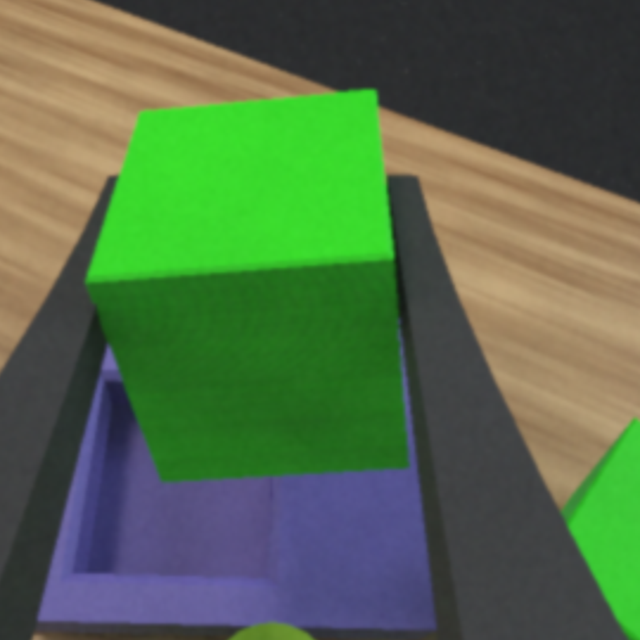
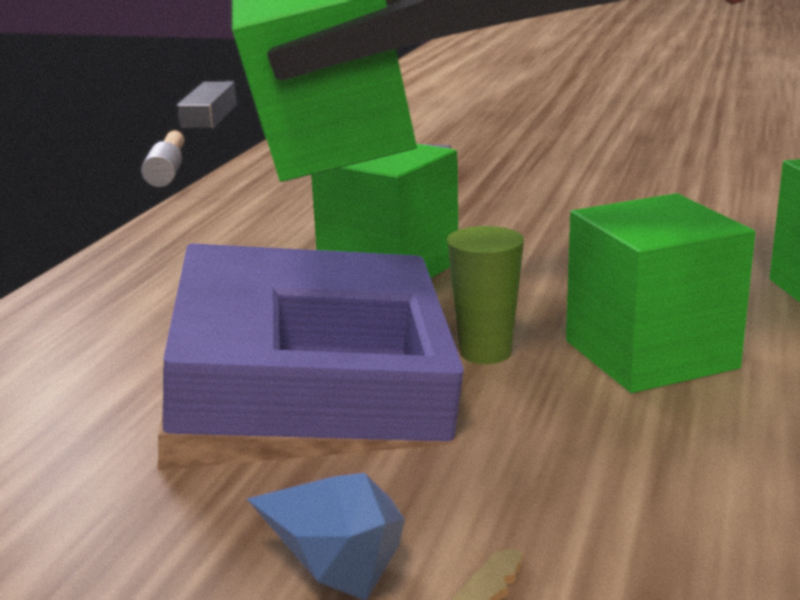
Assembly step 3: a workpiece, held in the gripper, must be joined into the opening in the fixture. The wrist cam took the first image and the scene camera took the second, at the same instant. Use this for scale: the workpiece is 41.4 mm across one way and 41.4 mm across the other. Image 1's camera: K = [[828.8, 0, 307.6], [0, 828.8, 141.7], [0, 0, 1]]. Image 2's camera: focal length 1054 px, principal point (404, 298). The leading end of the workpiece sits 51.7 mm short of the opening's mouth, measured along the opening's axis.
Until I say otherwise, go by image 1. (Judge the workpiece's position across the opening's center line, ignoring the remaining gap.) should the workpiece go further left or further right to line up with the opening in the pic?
further left
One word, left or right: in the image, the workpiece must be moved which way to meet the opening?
left
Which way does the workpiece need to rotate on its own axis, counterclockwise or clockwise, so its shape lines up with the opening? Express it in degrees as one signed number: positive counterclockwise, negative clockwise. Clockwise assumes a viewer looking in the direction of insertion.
-1
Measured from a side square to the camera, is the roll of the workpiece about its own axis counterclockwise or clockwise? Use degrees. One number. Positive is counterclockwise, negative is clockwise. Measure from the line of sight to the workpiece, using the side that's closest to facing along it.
-11
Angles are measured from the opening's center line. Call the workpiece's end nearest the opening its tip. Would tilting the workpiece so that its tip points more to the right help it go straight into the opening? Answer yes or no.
no
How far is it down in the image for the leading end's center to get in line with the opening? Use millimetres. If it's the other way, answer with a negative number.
+4.3
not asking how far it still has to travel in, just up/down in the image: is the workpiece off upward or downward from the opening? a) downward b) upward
b
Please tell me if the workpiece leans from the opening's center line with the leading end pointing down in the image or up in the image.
Down
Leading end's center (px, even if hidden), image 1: (288, 376)
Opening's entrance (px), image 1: (180, 471)
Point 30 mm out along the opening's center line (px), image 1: (173, 432)
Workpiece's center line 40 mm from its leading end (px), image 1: (255, 213)
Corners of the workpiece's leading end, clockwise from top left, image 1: (195, 304), (388, 289), (405, 467), (166, 481)
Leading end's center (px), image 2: (342, 136)
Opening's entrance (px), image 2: (349, 319)
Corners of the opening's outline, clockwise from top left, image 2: (278, 289), (409, 295), (427, 352), (279, 346)
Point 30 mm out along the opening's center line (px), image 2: (357, 227)
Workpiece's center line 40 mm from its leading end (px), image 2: (310, 12)
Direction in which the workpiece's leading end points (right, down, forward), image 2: [0.20, 0.80, 0.57]
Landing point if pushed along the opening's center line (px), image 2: (330, 291)
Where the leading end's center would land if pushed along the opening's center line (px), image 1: (277, 453)
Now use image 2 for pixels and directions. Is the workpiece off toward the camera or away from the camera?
away from the camera
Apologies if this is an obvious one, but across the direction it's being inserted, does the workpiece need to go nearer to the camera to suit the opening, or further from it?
nearer
